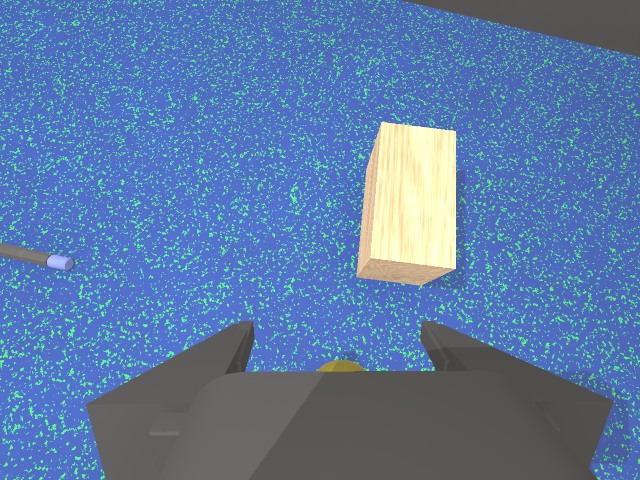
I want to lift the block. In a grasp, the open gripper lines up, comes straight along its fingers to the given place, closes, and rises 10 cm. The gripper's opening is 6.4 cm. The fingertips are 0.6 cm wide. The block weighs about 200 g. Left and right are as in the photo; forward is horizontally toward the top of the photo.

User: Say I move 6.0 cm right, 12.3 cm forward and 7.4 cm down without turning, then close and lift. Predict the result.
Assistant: It's held firmly, and lifts cleanly.
